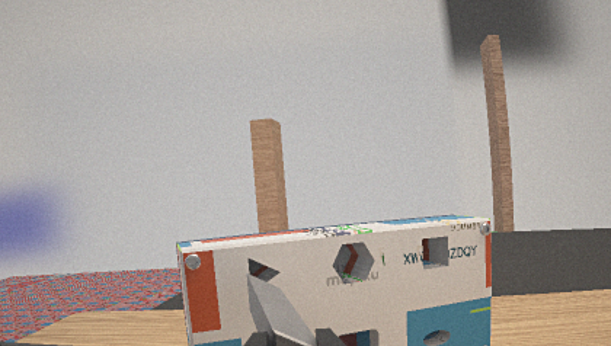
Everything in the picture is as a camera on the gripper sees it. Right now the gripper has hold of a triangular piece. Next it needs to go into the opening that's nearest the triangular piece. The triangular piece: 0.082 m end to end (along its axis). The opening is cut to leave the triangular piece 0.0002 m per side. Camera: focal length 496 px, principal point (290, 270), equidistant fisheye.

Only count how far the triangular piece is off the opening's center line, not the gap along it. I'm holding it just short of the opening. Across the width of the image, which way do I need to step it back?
To the right.
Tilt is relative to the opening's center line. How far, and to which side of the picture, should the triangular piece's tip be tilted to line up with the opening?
5.3° to the left
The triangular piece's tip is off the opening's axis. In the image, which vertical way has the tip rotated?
Up
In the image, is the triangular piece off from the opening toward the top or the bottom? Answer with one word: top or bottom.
bottom
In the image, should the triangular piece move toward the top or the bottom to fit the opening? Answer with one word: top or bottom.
top
